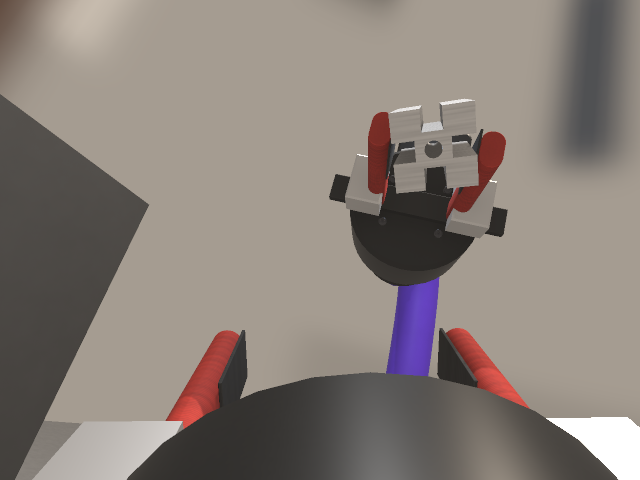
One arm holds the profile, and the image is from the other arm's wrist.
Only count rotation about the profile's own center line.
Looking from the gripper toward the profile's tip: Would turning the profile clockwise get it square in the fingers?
No
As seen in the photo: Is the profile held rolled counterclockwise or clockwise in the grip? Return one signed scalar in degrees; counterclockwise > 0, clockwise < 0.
18
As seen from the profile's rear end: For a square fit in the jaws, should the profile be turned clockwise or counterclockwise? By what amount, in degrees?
Counterclockwise, 18°
